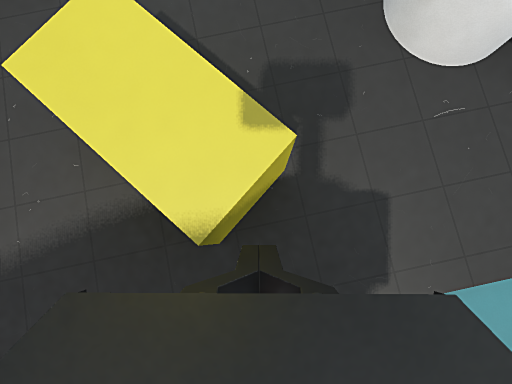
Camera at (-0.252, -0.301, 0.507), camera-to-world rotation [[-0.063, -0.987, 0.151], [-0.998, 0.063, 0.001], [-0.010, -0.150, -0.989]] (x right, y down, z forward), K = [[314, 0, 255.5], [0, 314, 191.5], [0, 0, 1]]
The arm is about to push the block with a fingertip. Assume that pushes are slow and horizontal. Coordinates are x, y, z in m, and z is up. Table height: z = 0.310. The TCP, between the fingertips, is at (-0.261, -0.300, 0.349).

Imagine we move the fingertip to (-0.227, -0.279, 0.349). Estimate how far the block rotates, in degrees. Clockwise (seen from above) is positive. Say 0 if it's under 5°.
0

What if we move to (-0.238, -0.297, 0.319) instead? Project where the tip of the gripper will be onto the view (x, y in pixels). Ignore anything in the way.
(251, 215)

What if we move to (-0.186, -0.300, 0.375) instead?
(248, 89)

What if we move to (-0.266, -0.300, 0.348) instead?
(259, 268)

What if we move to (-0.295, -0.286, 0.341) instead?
(236, 328)
